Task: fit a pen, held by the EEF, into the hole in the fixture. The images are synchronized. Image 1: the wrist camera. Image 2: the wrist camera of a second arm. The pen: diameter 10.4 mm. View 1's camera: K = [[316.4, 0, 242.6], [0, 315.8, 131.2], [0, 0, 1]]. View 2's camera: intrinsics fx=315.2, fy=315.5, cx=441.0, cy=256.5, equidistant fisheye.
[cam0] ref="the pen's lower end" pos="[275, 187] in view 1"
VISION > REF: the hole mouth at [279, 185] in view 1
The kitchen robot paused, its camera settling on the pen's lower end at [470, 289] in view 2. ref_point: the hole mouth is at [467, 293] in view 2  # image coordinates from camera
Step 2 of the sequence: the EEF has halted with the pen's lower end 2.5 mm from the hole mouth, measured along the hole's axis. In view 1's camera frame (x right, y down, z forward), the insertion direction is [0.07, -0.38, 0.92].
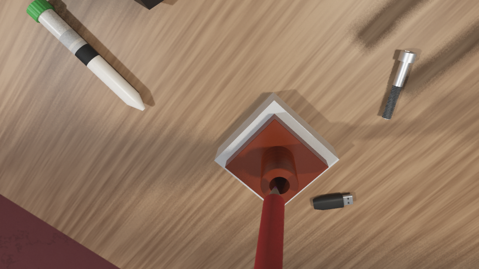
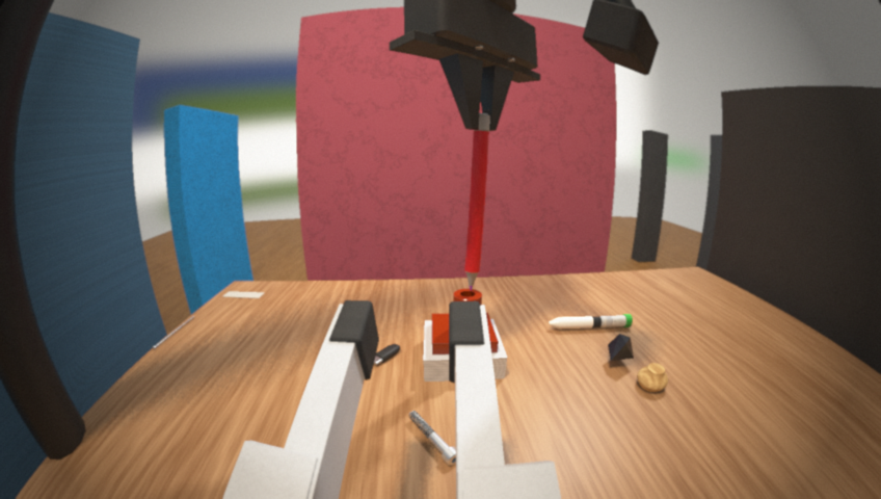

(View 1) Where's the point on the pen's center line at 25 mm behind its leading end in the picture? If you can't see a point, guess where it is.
[272, 217]

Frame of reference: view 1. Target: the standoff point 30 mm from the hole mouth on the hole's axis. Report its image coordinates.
[282, 221]

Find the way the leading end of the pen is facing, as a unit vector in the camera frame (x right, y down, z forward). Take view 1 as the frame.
[0.14, -0.38, 0.92]

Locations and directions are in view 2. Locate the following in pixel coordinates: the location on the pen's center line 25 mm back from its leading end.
[473, 255]

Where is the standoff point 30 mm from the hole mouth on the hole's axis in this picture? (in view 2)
[469, 252]

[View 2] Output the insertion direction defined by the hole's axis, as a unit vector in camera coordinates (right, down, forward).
[0.00, 0.96, 0.29]

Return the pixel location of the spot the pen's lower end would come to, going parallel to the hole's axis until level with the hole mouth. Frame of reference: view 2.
[470, 293]

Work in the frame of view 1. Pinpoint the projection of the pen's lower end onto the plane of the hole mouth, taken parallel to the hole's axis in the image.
[275, 184]

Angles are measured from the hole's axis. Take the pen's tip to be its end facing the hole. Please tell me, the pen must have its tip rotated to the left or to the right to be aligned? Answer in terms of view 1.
To the left.

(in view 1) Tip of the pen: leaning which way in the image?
Right

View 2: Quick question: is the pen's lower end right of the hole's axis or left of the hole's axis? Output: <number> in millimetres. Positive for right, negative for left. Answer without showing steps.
+2

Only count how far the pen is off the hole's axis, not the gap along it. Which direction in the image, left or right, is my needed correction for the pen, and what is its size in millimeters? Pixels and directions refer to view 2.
Left, 2 mm

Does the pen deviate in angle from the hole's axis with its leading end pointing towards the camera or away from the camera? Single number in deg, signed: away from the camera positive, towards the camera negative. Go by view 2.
-3
